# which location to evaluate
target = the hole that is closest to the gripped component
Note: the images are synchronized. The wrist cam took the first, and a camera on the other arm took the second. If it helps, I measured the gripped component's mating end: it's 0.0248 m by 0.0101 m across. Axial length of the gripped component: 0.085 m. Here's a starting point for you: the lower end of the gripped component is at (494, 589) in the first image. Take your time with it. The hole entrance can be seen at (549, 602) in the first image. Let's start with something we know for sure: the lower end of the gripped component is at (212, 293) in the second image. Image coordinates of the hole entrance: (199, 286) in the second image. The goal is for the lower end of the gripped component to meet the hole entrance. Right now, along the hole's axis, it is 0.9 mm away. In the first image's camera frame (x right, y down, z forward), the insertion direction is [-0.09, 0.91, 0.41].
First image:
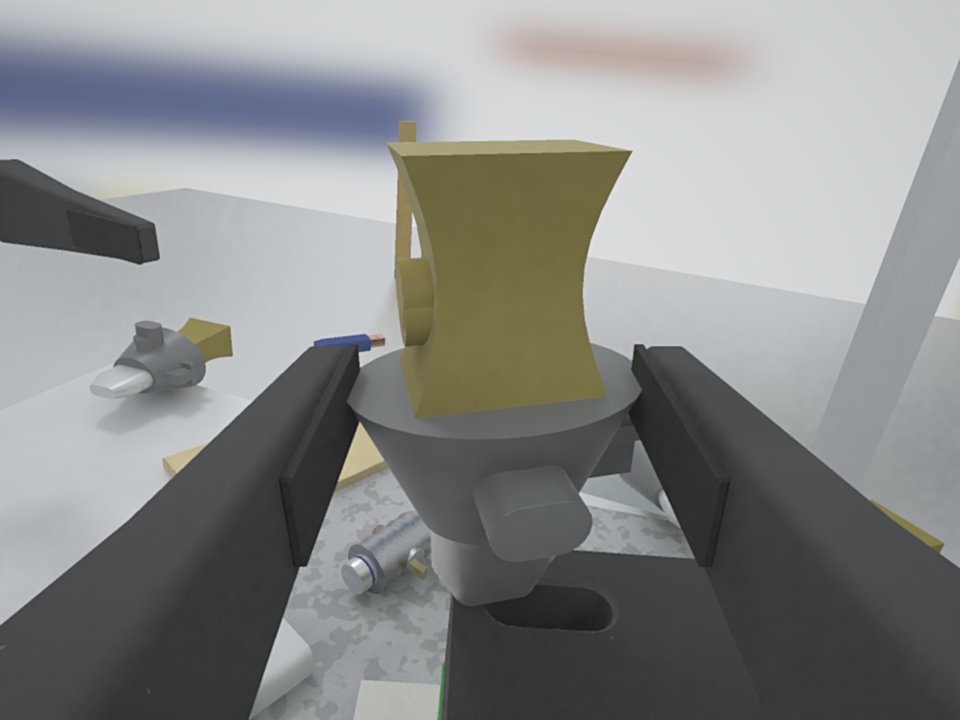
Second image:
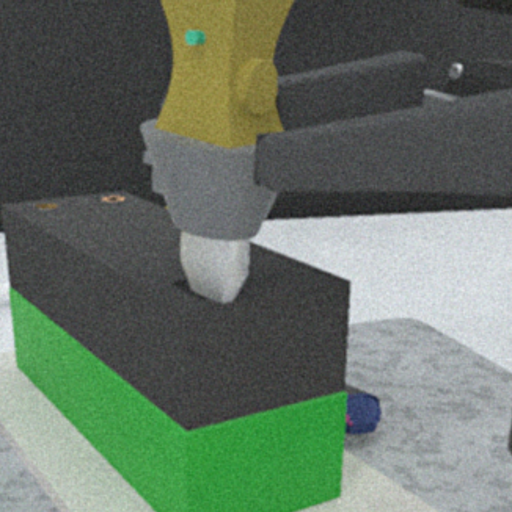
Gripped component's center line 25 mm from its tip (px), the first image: (495, 487)
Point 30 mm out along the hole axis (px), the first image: (573, 479)
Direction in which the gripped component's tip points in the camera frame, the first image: [0.00, 0.91, 0.41]
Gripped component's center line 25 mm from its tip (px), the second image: (215, 213)
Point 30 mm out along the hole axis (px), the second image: (198, 190)
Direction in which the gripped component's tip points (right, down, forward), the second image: [-0.04, 0.89, 0.46]
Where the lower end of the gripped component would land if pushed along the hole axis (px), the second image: (212, 296)
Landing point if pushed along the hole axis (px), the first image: (493, 592)
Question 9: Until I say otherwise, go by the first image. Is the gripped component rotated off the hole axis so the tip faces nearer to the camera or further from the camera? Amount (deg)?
1° further
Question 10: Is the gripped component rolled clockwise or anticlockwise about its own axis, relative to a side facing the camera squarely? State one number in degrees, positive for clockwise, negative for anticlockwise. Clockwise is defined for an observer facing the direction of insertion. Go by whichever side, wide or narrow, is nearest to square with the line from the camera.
-15
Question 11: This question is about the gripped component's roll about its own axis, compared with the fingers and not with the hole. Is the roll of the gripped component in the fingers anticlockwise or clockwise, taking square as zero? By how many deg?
13° anticlockwise
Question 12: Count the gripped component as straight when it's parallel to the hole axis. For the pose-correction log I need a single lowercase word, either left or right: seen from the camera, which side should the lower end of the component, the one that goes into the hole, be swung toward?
left
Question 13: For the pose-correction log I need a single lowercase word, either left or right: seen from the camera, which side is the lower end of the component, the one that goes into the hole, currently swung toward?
right
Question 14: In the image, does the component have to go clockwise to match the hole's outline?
Yes.
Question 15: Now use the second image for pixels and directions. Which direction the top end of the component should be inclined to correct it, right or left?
It should be inclined to the left.
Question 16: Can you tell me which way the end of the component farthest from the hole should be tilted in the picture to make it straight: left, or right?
Left
